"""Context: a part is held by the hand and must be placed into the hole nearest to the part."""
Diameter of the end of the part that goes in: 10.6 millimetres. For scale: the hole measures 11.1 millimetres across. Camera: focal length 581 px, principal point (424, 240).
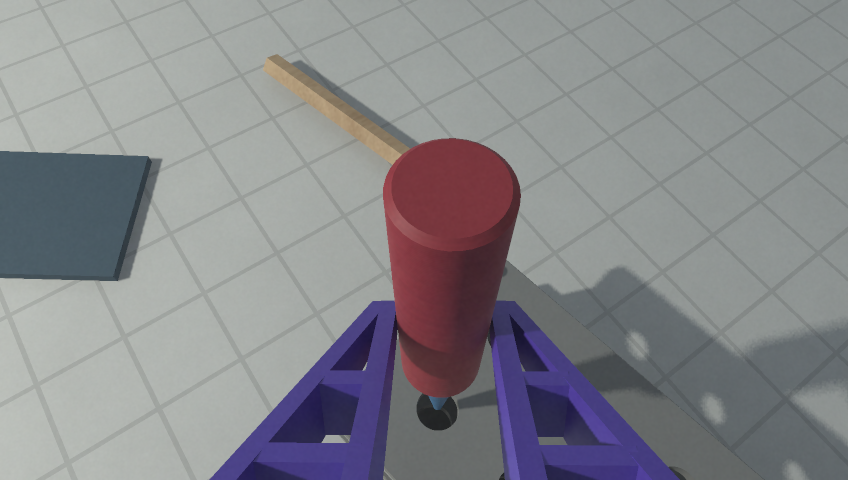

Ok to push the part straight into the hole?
Not yet. Swing the part's tail end 3° to the right, pivoting on its tip. Then guide it straight in.

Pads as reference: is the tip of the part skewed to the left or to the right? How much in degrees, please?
left, 2°

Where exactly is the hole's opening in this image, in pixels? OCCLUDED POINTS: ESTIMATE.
(437, 408)

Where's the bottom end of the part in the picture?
(437, 405)

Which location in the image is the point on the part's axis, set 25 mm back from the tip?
(439, 375)

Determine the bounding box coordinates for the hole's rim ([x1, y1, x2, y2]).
[416, 387, 458, 430]

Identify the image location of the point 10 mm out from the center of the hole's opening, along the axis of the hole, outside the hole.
(440, 399)

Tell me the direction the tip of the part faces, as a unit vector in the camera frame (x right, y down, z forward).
[0.00, 0.51, 0.86]

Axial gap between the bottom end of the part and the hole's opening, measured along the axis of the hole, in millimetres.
Hard to tell from nearly end-on: probably 0 to 6 mm. A look from the side would settle it.

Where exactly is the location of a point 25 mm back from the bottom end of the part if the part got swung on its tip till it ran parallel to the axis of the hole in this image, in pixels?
(445, 379)

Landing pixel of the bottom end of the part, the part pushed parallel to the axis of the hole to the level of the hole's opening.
(436, 408)
